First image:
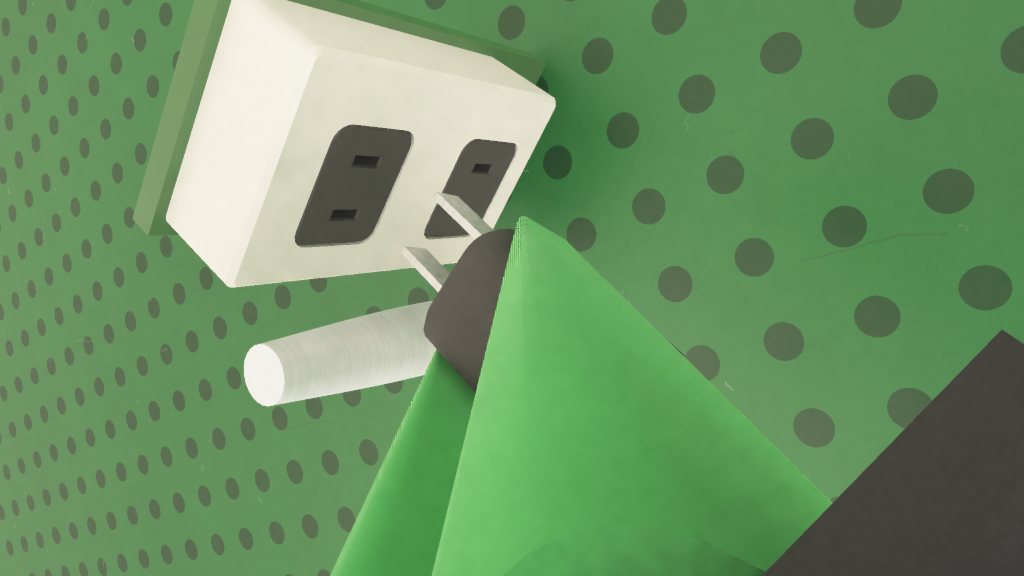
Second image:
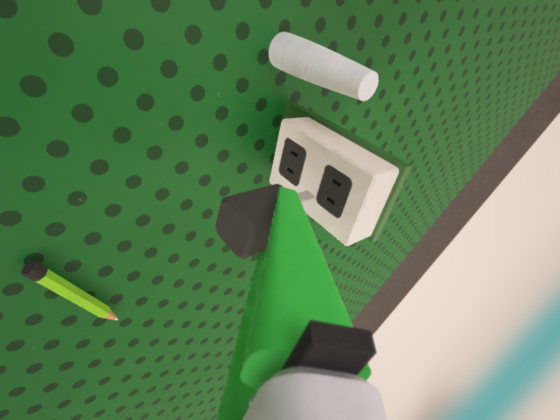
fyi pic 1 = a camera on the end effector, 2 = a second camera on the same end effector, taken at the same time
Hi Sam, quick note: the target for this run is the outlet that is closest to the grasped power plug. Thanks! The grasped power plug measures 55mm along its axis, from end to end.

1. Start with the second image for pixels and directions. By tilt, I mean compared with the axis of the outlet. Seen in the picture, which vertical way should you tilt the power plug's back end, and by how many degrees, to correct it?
Up, 2°

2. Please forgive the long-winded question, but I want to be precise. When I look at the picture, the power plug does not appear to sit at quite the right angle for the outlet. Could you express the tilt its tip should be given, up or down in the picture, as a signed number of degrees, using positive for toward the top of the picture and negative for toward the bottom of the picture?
-2°

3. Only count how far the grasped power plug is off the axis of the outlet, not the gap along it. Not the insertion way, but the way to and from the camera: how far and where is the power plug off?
3.6 mm too far from the camera

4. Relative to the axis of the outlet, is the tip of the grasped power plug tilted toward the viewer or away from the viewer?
away

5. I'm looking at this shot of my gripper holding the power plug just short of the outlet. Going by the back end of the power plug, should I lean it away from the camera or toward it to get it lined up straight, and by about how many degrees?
Away from the camera, 5°

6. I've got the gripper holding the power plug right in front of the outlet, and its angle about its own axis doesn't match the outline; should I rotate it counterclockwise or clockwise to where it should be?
Rotate it 6° counterclockwise.

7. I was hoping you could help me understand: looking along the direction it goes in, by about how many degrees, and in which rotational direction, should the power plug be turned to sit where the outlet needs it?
6° counterclockwise
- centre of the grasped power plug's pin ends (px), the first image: (428,223)
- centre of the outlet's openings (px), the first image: (356,188)
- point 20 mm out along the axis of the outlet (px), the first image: (419,243)
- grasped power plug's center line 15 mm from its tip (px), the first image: (475,270)
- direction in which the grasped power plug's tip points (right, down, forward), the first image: [-0.63, -0.62, 0.46]
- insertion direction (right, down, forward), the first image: [-0.70, -0.58, 0.41]
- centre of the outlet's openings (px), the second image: (332,191)
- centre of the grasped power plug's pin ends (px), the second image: (307,202)
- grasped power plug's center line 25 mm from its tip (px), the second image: (276,213)
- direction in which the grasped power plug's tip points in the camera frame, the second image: [0.70, -0.24, 0.67]
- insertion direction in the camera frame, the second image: [0.77, -0.23, 0.60]
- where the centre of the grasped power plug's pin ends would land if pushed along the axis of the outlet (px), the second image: (329,196)
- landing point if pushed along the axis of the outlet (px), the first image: (367,172)
